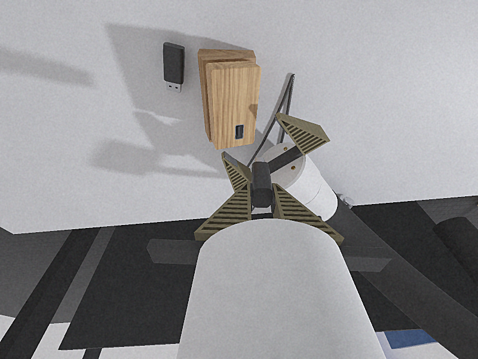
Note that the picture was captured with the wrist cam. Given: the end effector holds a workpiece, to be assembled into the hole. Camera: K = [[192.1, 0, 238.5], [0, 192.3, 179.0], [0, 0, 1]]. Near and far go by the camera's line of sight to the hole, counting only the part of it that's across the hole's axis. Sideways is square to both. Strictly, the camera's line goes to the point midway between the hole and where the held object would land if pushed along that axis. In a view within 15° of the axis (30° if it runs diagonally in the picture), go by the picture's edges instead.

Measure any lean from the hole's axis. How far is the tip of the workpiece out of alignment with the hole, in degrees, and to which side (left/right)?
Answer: 14.1 degrees, right
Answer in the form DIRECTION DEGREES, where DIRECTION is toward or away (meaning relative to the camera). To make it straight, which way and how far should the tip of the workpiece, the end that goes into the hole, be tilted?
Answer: toward 17.0
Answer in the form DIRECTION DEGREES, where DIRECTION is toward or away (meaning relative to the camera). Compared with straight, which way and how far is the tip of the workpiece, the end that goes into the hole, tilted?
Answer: away 17.0
